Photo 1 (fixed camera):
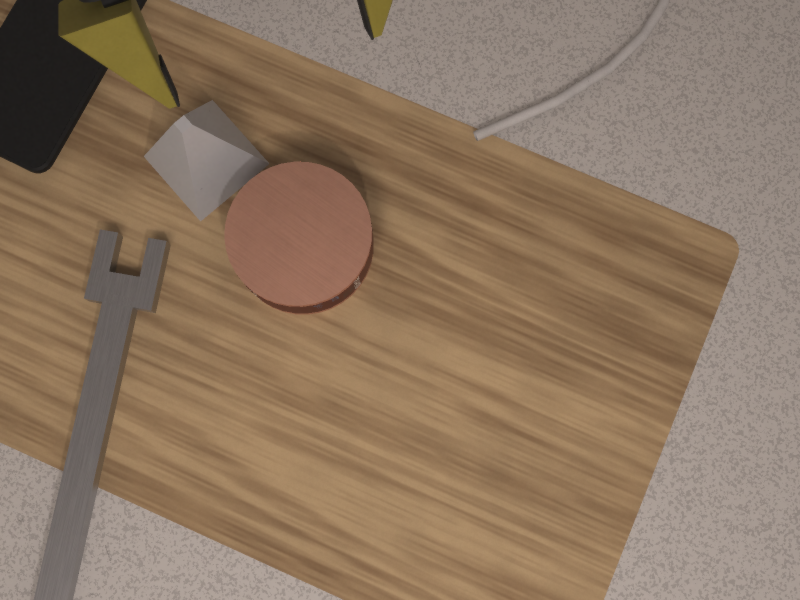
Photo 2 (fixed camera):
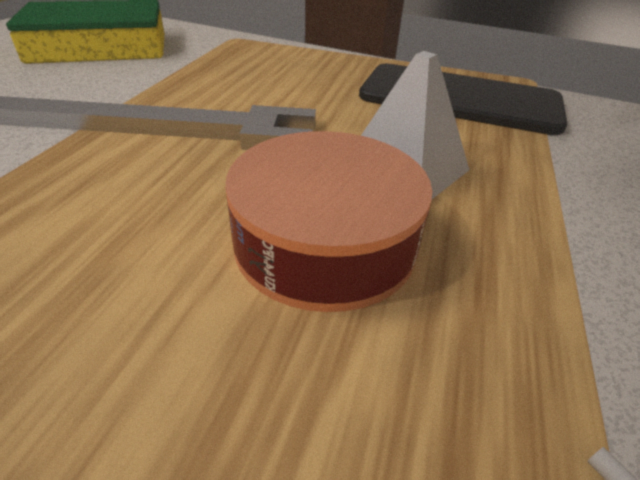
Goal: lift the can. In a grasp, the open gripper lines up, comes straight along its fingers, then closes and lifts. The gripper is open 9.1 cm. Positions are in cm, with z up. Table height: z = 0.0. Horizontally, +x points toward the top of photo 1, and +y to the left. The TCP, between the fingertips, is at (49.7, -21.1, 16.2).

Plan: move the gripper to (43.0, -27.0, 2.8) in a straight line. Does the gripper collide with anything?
Yes.
